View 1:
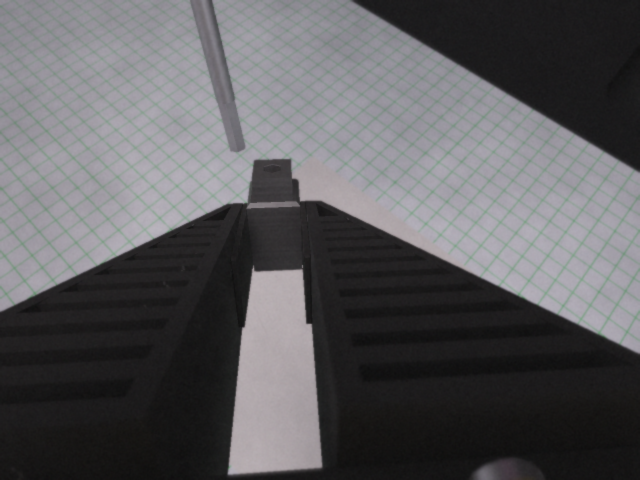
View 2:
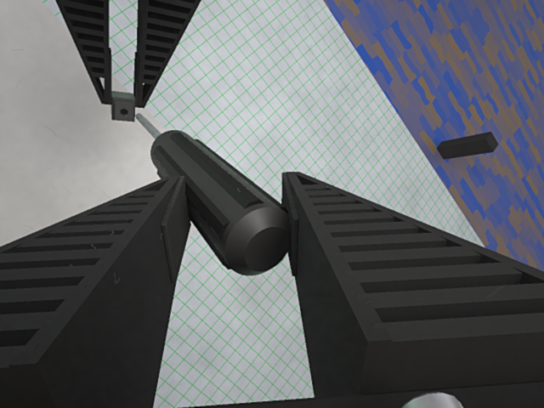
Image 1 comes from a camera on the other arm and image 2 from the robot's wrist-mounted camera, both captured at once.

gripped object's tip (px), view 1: [238, 148]
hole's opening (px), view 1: [272, 168]
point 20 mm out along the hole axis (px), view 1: [264, 68]
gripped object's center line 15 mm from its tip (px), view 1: [219, 73]
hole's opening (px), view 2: [124, 112]
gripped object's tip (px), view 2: [138, 116]
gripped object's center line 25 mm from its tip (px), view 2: [150, 128]
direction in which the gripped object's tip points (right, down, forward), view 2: [-0.49, -0.40, 0.77]
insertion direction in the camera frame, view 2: [-0.39, -0.44, 0.81]
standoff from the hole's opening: 4.4 mm
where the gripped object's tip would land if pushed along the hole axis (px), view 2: [138, 114]
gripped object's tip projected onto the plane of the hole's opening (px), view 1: [240, 168]

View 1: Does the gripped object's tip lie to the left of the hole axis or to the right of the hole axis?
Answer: left

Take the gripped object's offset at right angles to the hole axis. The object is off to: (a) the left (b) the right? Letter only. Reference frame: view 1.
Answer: a

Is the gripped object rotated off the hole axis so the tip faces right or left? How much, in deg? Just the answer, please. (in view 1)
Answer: 6° right

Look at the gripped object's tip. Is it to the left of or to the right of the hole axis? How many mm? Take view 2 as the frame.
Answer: 6.4 mm right
